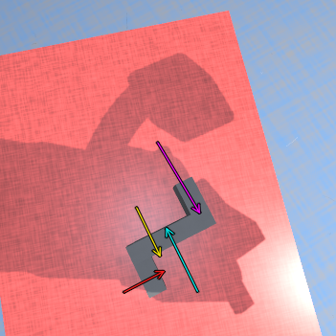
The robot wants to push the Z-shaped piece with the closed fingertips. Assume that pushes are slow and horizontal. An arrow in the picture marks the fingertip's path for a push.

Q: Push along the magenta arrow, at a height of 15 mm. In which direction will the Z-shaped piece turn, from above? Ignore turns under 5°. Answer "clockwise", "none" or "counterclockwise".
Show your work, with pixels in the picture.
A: The push goes from (157, 142) to (199, 212).
In the picture, it goes mostly down.
The center of mass is at (169, 234).
The push's line passes right of the center of mass.
Pushing down, right of the center of mass, turns it clockwise.
Answer: clockwise
